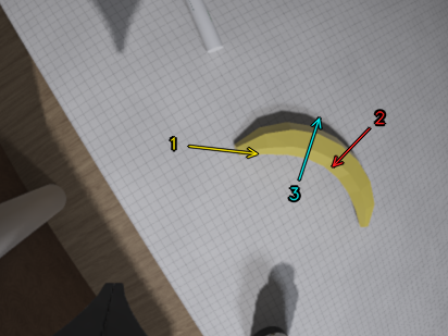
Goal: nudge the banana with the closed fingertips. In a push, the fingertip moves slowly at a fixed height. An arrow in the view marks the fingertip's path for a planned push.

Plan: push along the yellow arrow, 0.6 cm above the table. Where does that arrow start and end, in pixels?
From (189, 146) to (256, 153)

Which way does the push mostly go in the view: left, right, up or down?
right

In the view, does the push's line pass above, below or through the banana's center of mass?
Through it

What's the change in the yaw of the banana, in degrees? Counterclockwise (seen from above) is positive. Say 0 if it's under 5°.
0
